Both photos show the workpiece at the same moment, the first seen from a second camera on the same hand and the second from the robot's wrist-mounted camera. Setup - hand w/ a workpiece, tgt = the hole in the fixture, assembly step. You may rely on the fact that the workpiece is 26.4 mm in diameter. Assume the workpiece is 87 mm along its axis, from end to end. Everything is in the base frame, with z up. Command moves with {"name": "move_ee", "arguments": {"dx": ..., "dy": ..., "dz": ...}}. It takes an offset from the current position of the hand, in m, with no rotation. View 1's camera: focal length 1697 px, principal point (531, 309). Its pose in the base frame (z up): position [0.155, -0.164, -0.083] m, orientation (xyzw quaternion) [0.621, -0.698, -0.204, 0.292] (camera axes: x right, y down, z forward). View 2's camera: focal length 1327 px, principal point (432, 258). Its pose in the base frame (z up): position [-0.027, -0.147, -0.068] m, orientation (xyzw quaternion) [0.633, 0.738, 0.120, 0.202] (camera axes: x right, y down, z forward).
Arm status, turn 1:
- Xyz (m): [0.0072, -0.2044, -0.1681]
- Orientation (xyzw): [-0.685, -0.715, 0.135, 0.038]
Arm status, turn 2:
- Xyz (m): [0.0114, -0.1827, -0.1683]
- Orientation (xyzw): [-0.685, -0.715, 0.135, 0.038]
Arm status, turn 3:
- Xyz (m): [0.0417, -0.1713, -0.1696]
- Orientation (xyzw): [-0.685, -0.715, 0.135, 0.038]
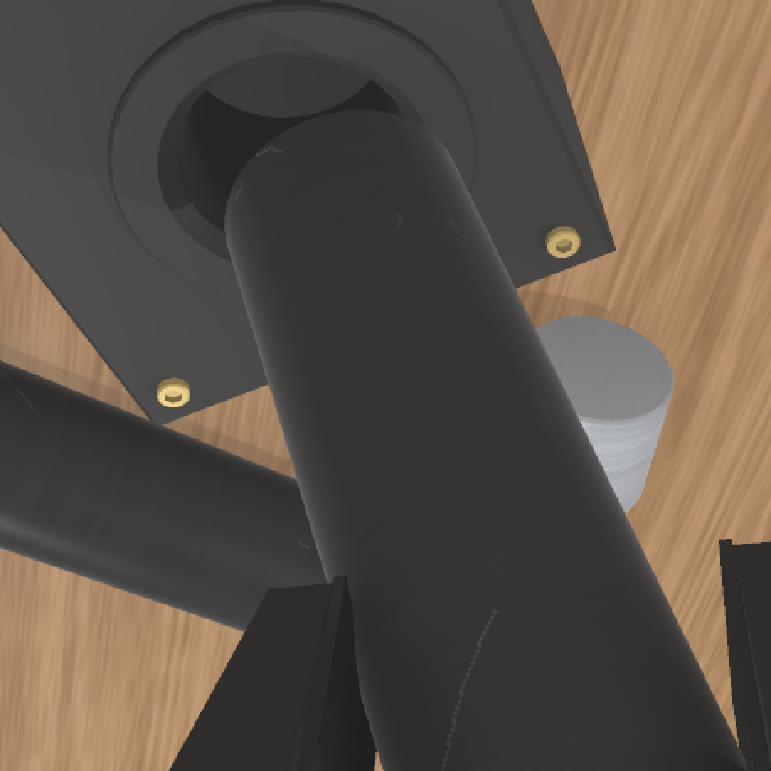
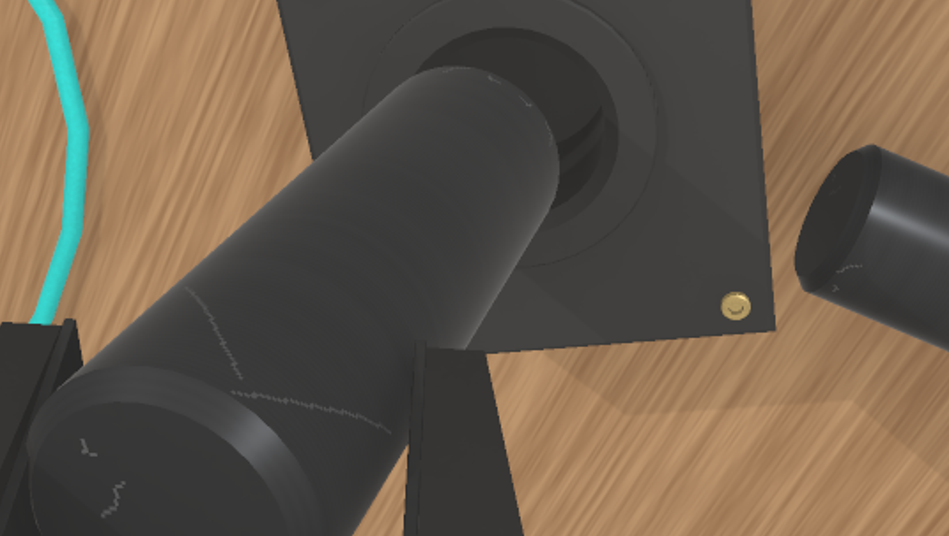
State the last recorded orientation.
[-0.685, -0.715, 0.135, 0.038]

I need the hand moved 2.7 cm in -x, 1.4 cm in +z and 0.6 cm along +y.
{"name": "move_ee", "arguments": {"dx": -0.0270, "dy": 0.0060, "dz": 0.0140}}

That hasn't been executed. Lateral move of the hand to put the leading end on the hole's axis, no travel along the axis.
{"name": "move_ee", "arguments": {"dx": -0.0008, "dy": 0.0046, "dz": 0.0000}}
